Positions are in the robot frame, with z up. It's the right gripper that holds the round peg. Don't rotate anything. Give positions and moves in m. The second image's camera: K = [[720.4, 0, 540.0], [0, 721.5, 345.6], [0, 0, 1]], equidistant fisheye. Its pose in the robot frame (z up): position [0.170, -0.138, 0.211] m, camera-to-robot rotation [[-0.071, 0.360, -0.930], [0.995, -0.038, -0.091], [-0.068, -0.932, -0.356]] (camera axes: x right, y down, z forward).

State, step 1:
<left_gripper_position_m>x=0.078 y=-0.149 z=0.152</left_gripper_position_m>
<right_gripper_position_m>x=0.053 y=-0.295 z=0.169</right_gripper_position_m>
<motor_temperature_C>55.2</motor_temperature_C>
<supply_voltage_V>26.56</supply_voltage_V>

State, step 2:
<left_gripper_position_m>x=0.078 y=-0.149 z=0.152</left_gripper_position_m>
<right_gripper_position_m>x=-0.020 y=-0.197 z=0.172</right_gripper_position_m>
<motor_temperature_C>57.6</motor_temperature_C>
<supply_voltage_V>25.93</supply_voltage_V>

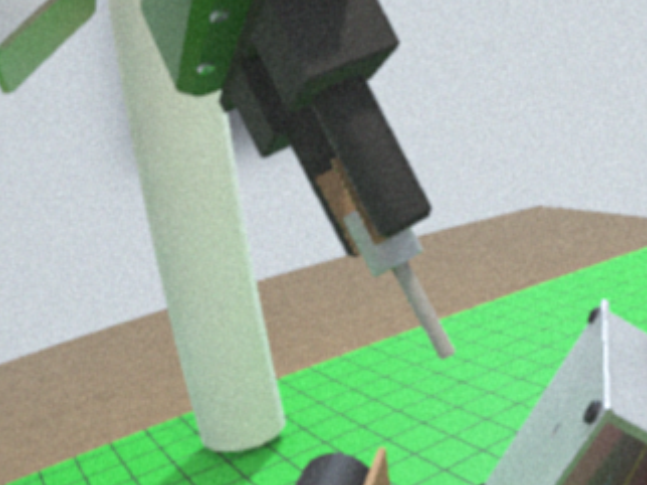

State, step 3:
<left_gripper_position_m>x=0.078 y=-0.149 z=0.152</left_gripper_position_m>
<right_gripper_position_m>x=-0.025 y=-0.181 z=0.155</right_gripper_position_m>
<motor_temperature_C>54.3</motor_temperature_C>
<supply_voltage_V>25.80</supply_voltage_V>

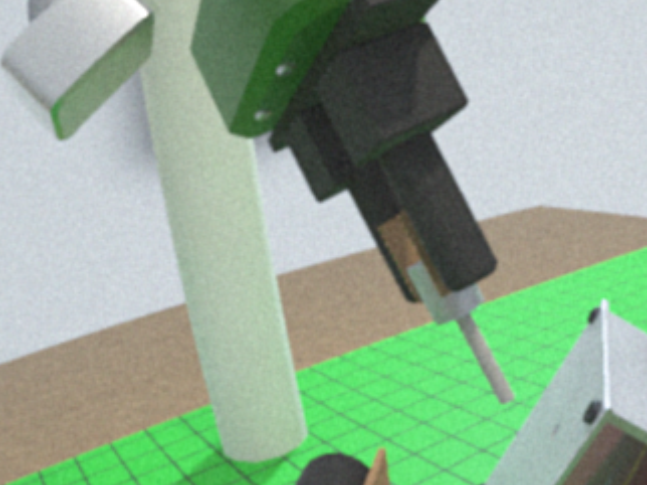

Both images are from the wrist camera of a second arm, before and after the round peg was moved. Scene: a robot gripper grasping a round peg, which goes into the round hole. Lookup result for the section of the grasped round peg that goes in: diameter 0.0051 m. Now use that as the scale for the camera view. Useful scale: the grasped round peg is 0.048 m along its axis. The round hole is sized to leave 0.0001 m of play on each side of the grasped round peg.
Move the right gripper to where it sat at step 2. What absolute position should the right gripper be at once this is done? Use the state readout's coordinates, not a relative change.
x=-0.020 y=-0.197 z=0.172

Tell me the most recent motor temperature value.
54.3 C
